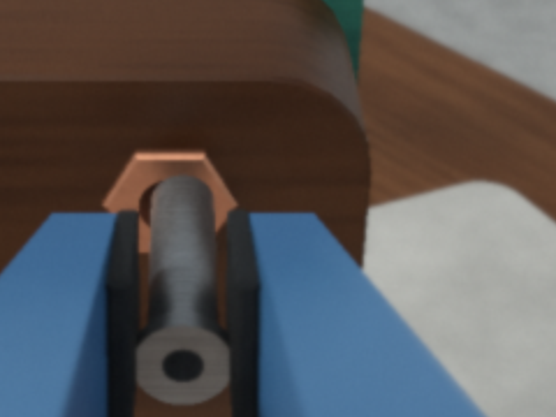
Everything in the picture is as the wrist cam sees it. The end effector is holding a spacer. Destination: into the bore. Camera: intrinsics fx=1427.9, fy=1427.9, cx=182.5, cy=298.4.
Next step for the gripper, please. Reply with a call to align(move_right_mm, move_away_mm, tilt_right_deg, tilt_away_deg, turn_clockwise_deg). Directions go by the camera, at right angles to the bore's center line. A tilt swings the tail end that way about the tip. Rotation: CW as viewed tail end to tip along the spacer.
align(-1.3, 3.2, 0, 0, 0)

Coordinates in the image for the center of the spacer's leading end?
[183, 202]

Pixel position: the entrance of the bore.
[170, 207]

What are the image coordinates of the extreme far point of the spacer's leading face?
[182, 229]

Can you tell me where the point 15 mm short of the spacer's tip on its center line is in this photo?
[183, 290]

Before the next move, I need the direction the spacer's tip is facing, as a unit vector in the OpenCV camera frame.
[0.00, -0.58, 0.81]

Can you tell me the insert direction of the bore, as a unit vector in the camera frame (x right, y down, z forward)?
[0.00, -0.58, 0.81]

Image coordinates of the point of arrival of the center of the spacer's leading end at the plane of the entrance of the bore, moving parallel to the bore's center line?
[183, 180]

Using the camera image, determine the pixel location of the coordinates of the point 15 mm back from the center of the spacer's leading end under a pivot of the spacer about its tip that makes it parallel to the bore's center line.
[183, 290]

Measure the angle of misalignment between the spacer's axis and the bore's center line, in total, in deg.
0.0
